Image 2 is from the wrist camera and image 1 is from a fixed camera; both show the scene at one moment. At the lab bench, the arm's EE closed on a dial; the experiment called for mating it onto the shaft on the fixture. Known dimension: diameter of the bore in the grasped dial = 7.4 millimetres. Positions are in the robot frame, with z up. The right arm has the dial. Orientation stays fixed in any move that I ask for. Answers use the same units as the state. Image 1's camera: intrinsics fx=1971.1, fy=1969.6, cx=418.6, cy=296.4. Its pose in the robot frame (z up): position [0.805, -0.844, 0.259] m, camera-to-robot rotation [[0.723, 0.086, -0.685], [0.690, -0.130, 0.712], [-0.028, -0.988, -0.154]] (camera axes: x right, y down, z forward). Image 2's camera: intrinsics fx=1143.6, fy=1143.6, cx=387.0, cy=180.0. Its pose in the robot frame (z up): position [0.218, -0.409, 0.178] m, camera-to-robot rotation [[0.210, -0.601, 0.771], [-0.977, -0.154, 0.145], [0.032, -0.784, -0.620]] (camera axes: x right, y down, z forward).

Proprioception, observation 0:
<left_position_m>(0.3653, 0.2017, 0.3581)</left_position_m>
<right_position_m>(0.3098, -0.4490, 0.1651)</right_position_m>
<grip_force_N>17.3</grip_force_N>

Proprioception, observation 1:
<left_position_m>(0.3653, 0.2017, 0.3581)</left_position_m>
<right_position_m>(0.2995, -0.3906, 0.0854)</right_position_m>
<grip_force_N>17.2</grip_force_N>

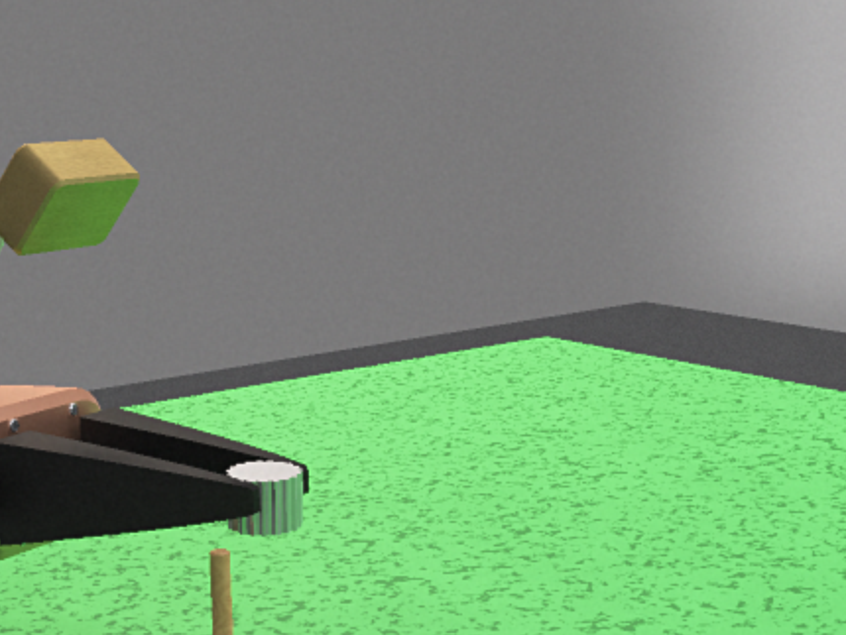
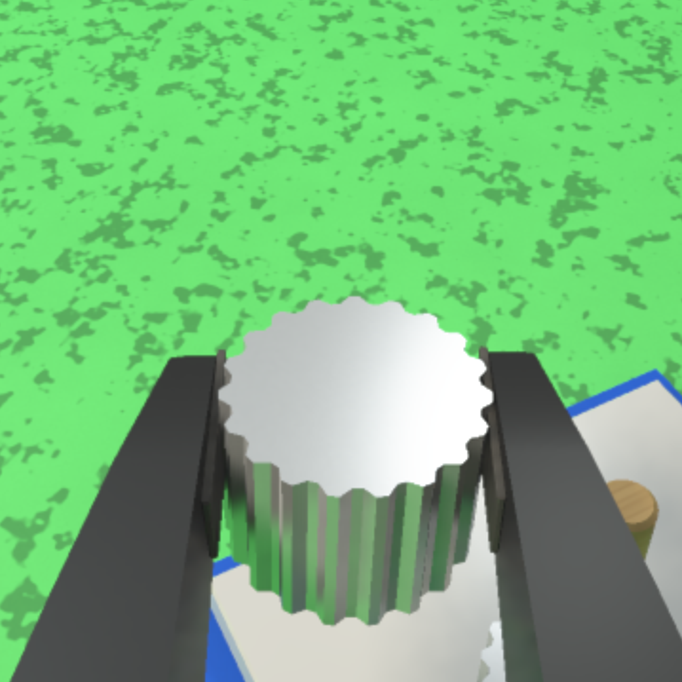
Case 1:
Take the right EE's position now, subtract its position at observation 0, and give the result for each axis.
(-0.0103, 0.0584, -0.0797)
